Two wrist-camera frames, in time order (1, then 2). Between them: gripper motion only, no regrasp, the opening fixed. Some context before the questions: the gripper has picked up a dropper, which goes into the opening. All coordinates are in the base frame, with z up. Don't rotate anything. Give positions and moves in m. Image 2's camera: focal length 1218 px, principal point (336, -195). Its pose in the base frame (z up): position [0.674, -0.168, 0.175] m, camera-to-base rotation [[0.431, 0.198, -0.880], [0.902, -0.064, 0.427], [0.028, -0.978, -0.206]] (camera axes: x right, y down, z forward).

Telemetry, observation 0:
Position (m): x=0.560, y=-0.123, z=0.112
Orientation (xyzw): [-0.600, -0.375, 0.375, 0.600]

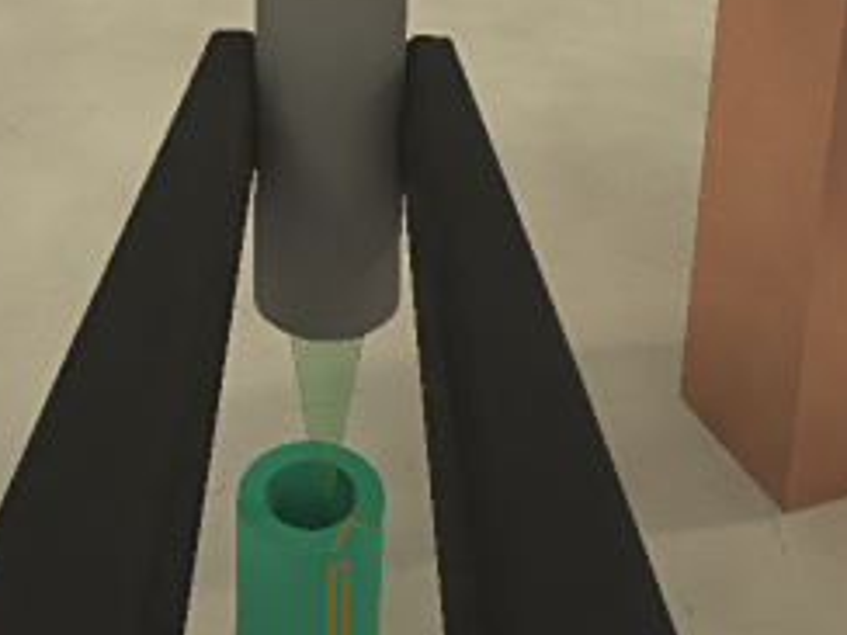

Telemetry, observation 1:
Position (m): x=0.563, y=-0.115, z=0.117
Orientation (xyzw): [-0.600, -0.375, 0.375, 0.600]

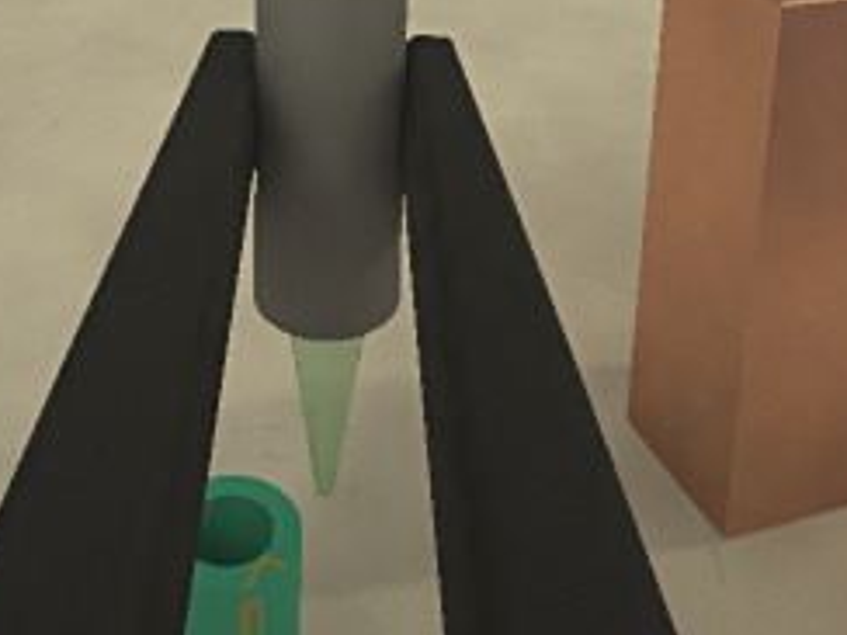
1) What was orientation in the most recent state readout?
[-0.600, -0.375, 0.375, 0.600]
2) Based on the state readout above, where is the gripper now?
x=0.563, y=-0.115, z=0.117
